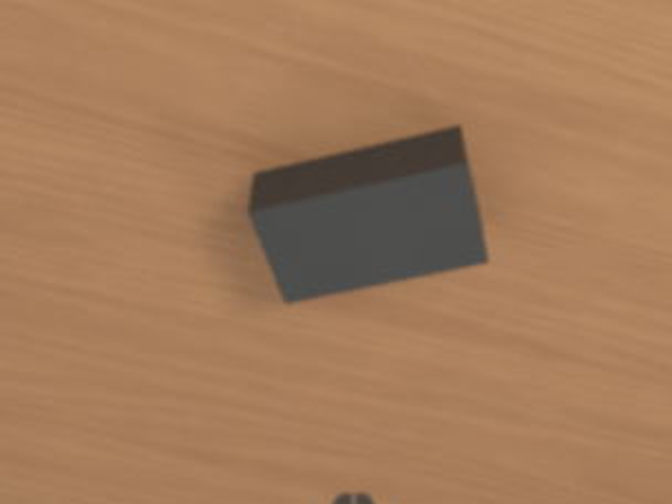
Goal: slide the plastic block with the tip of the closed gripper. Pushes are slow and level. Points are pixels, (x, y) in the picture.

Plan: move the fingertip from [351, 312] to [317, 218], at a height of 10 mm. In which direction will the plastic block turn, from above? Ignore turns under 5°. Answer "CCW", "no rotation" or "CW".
CW

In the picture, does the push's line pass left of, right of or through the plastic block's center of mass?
Left of it

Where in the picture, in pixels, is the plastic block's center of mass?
[370, 217]

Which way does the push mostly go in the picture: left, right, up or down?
up
